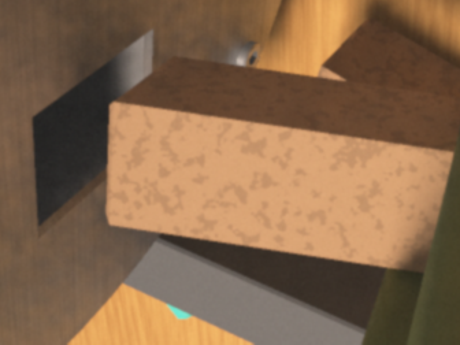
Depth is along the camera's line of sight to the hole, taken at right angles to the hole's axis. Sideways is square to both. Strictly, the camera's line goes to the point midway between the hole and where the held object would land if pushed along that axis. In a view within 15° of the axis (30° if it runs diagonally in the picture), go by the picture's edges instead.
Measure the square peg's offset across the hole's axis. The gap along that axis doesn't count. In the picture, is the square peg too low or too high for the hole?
It's too high in the picture.
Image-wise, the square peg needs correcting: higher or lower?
Lower
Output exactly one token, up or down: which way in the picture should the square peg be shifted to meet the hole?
down
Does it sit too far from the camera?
Yes.
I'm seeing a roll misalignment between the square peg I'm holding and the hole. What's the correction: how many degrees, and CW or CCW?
16° CCW
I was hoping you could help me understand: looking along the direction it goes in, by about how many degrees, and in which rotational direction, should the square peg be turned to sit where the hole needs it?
16° counterclockwise
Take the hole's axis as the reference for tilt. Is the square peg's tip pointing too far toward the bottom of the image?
Yes
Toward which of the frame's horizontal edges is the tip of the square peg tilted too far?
Toward the bottom edge
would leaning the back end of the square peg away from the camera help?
no
